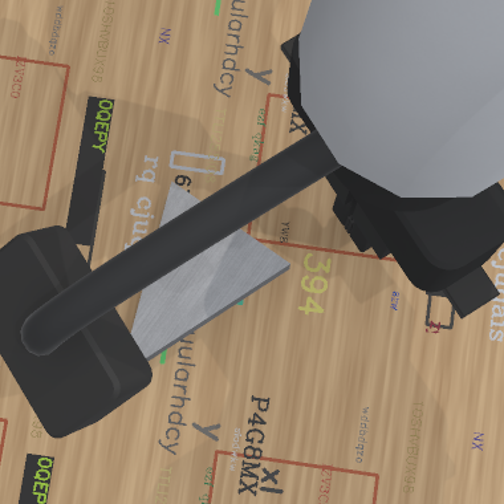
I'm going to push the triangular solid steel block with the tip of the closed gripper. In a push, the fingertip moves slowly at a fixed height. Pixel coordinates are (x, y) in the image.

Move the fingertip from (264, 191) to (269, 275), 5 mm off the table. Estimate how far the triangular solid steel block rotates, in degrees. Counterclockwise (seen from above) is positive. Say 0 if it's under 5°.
-29

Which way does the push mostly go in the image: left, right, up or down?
down
